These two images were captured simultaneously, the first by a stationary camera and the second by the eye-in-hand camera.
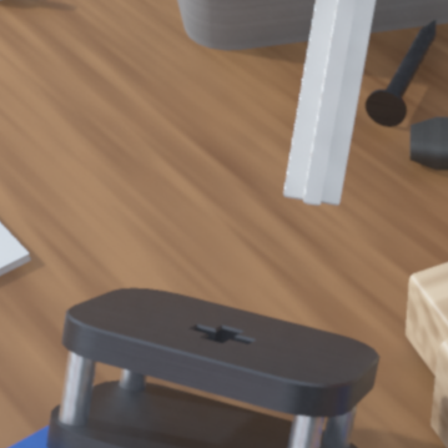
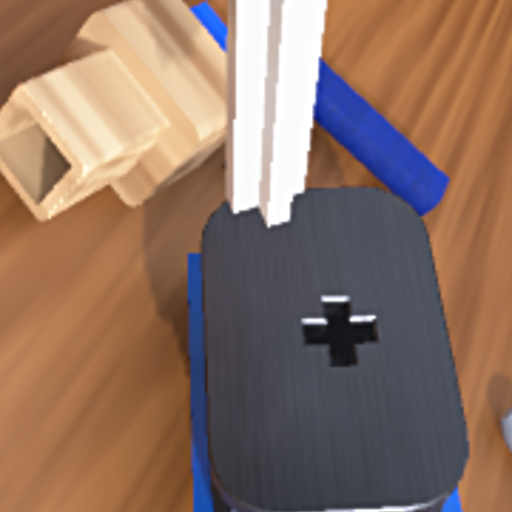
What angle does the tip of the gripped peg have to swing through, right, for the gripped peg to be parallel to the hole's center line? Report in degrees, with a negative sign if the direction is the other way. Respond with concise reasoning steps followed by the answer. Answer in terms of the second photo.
Tip at (264, 194)
30 mm back along its center line: (274, 39)
If it were straight, that would be at (270, 38)
The difference has a component of 3.8 px right
At about 9.35 px/mm, that's 3.8 / 9.35 = 0.4 mm
Its tail end leans asin(0.4 / 30) = 1° that way, so its tip points left
Final answer: 1
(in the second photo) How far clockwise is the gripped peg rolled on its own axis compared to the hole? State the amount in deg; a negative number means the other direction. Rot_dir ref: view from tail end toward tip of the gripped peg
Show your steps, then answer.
Across its tip, its midline runs from (229, 205) to (298, 184)
Matched to the hole, that would run from (227, 195) to (301, 193)
So it's rolled about 18° counterclockwise
Final answer: -18
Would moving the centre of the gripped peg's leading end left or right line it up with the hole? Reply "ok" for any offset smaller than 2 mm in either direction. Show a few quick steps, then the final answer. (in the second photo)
Tip at (264, 194), hole at (339, 331)
Gap along the axis ≈ 24.3 mm
Pushed straight in, it lands at (260, 284)
Its miss has a component of 83.4 px left
Scale that way ≈ 6.75 px/mm
Offset = 83.4 / 6.75 = 12.4 mm
Final answer: Right
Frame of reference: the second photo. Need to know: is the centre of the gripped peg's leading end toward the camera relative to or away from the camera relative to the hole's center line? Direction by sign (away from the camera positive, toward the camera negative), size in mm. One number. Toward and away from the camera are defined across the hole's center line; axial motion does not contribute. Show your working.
The second photo: tip at (264, 194), hole at (339, 331)
The first photo: tip at (311, 200), hole at (222, 334)
Let g be the gap along the axis, d the offset away from the second photo's camera, and s the offset to the right in the second photo
s ≈ -12.4 mm
In the second photo it looks 15.3 mm out along the axis: 0.45 g + 0.89 d + 0.08 s = 15.3
In the first photo it looks 25.5 mm out along the axis: 0.97 g - 0.12 d - 0.23 s = 25.5
Solving: g = 24.1 mm, d = 6.1 mm
Final answer: 6.1
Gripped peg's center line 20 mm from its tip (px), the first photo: (330, 86)
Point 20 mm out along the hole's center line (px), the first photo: (241, 220)
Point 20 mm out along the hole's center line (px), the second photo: (352, 262)
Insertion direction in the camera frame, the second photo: [0.01, 0.60, 0.80]
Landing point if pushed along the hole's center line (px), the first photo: (286, 333)
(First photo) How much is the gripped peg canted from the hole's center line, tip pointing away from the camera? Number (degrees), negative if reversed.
1
